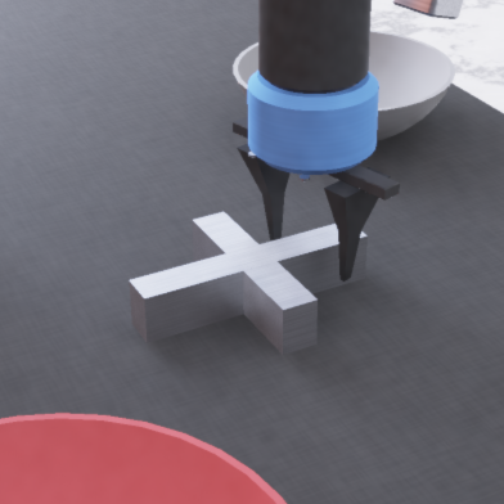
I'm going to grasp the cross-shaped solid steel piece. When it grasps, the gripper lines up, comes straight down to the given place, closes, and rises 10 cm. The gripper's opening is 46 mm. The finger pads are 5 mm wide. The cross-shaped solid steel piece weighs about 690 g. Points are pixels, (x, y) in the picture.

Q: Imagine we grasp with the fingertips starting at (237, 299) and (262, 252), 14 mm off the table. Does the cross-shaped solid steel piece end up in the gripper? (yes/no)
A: yes
